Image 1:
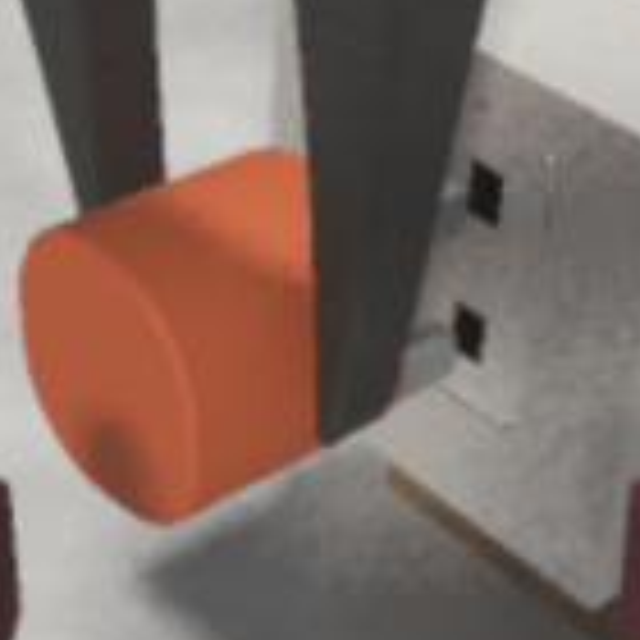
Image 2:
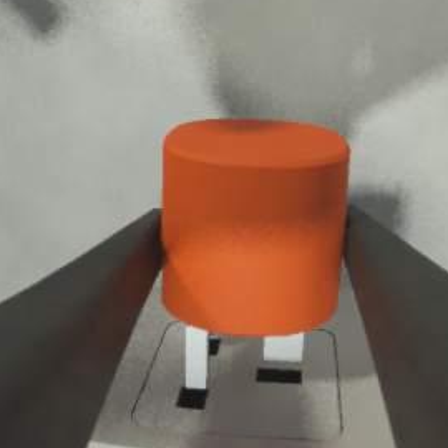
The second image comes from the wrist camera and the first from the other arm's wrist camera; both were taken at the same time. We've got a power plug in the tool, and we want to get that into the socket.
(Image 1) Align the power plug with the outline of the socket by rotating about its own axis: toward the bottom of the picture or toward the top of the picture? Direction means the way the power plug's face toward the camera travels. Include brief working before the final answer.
Across its tip, its midline runs from (396, 335) to (407, 153)
Matched to the socket, that would run from (393, 333) to (410, 155)
So it's rolled about 2° toward the top of the picture
Final answer: down
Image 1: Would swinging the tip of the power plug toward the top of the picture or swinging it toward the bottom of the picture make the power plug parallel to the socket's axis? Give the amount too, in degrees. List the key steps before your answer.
Tip at (402, 247)
30 mm back along its center line: (226, 326)
If it were straight, that would be at (227, 329)
The difference has a component of 3.0 px toward the top of the picture
At about 8.04 px/mm, that's 3.0 / 8.04 = 0.4 mm
Its rear end leans asin(0.4 / 30) = 1° that way, so its tip points toward the bottom of the picture
Final answer: up, 1 degree
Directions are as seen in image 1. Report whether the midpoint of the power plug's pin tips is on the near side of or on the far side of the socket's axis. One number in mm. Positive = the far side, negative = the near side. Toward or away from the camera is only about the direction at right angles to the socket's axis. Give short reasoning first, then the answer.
Image 1: tip at (402, 247), socket at (426, 234)
Image 2: tip at (247, 356), socket at (243, 373)
Let g be the gap along the axis, d the offset away from image 1's camera, and s the offset downward in image 1
s ≈ 0.3 mm
In image 1 it looks 3.7 mm out along the axis: 0.79 g + 0.61 d = 3.7
In image 2 it looks 0.5 mm across the axis (right is positive): 0.77 d - 0.64 s = 0.5
Solving: g = 4.0 mm, d = 0.9 mm
Final answer: 0.9
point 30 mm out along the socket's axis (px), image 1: (254, 313)
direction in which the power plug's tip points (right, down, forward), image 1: [0.75, -0.38, 0.54]
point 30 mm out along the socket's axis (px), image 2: (248, 249)
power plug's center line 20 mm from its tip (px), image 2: (250, 274)
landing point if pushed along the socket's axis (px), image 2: (246, 372)
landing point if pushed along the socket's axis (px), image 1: (423, 237)
